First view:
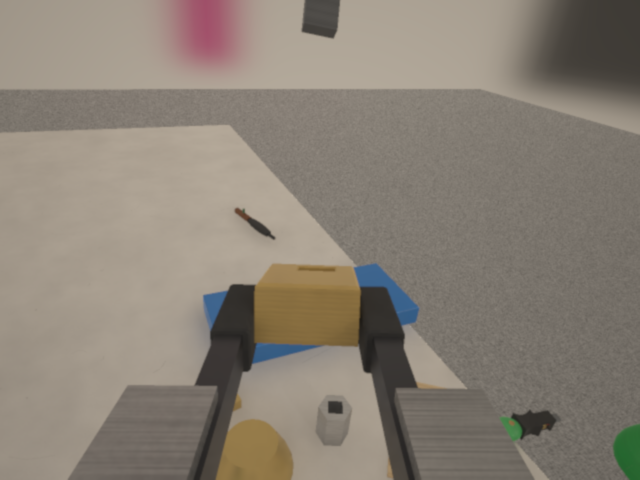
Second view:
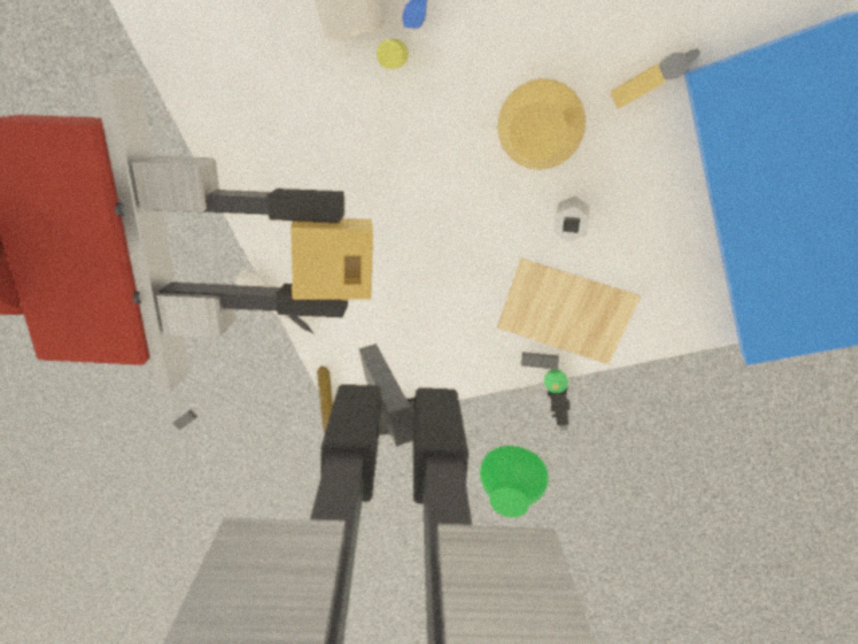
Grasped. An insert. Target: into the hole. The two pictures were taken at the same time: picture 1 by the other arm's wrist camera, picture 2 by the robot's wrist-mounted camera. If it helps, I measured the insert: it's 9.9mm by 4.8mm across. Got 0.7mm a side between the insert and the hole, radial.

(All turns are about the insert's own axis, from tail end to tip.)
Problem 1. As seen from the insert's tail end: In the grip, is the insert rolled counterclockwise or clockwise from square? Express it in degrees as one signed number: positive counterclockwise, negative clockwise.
+11
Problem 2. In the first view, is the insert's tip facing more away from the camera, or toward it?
toward
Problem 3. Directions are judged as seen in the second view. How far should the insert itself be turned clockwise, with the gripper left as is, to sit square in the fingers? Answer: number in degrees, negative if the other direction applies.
+11
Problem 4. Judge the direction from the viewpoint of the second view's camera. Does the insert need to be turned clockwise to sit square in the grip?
yes
